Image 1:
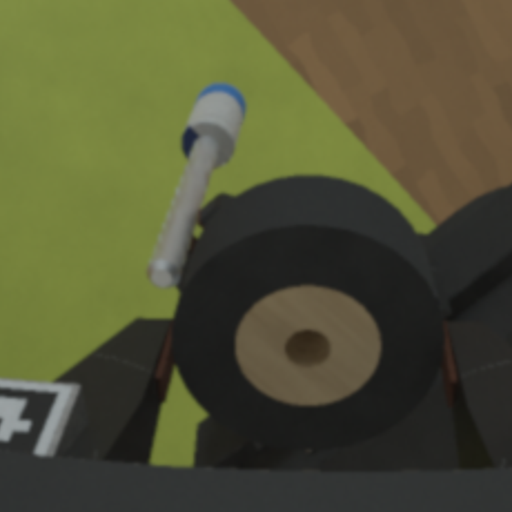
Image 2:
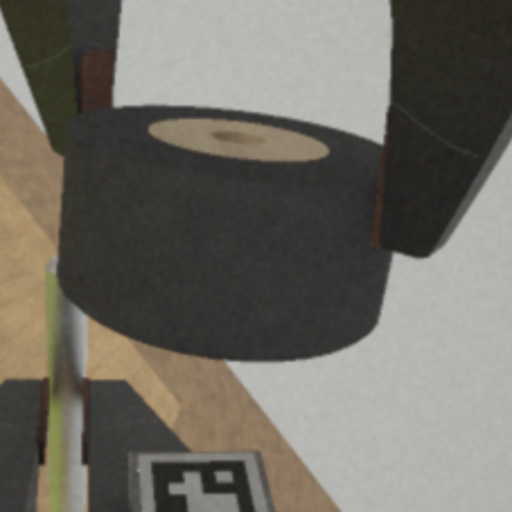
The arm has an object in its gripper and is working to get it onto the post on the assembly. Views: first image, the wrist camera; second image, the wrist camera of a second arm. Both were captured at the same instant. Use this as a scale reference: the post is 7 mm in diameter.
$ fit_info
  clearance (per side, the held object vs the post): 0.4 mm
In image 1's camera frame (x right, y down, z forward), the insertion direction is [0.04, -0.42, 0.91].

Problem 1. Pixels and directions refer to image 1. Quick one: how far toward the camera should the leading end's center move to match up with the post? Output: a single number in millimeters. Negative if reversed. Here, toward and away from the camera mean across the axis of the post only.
-8

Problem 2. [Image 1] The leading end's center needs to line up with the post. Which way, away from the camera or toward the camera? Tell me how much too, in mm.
8 mm away

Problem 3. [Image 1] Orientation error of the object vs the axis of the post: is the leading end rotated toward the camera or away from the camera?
away

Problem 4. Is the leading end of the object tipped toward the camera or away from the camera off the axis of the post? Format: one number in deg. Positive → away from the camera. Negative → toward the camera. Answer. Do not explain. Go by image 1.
+4
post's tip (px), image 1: (161, 278)
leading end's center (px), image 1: (308, 284)
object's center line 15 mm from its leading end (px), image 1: (308, 326)
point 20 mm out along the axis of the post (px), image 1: (141, 339)
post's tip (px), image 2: (65, 258)
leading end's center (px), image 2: (219, 288)
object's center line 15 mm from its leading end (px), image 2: (233, 186)
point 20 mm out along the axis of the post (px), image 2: (65, 140)
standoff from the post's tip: 4 mm
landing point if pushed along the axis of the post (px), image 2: (217, 311)
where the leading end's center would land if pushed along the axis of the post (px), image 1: (309, 274)

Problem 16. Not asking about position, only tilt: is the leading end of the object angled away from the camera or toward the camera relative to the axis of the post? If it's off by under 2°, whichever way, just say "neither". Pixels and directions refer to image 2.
toward
